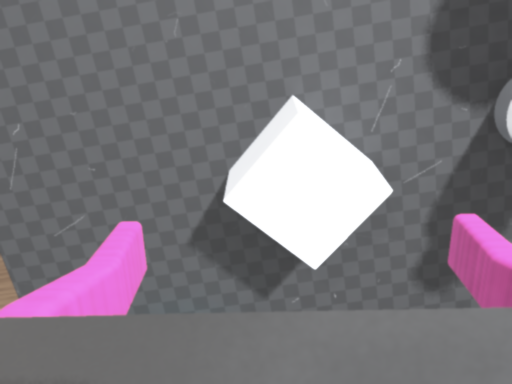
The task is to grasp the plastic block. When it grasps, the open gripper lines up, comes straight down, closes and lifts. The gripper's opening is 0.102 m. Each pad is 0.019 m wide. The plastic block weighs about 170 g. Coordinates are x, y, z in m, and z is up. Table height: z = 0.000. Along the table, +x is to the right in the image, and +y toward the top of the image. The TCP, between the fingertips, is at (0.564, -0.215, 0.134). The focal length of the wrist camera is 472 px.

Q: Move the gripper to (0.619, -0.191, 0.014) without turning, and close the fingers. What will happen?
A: A finger hits the plastic block on the way in.

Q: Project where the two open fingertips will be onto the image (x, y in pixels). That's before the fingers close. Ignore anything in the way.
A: (288, 108) and (474, 103)
